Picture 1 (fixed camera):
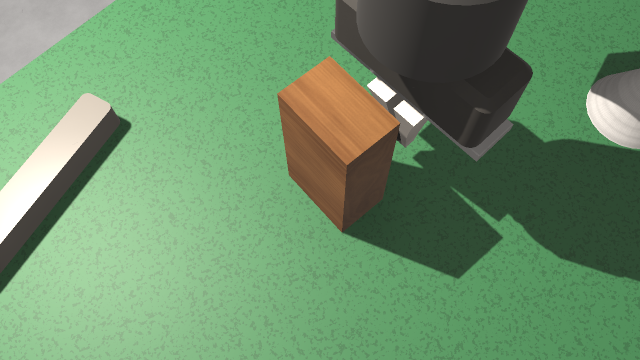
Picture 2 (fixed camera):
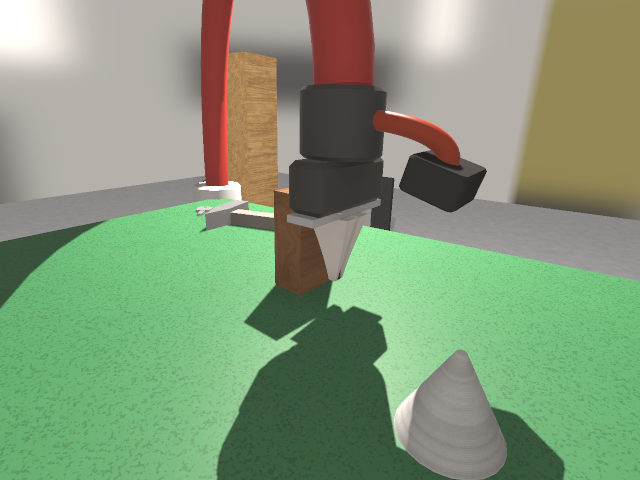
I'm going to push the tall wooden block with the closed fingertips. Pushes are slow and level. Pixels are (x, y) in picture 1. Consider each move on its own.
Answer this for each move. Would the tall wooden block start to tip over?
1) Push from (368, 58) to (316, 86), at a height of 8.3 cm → Yes.
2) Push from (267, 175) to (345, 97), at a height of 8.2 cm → Yes.
